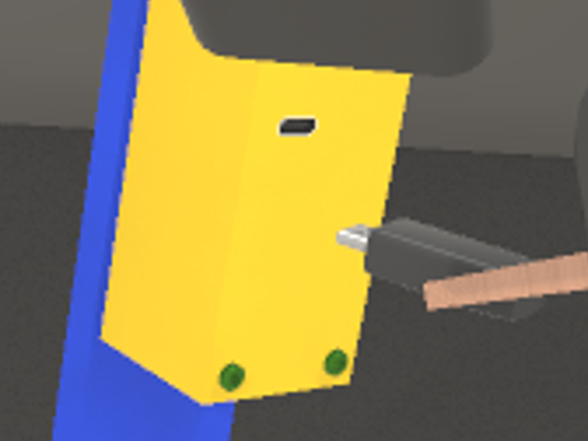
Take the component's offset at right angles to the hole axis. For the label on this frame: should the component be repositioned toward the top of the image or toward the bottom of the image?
Top
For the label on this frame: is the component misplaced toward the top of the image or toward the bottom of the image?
Bottom
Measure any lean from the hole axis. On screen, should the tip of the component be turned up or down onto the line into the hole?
up
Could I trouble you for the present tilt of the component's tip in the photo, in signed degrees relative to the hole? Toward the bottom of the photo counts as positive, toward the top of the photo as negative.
+6°
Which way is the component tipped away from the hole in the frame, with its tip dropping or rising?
dropping
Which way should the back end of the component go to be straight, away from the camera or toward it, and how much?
Toward the camera, 14 degrees.
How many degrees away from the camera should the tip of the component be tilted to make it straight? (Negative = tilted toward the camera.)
14°
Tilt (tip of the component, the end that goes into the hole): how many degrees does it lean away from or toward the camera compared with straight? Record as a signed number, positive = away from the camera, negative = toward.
-14°
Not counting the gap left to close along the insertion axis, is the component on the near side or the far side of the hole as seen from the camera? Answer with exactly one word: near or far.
near
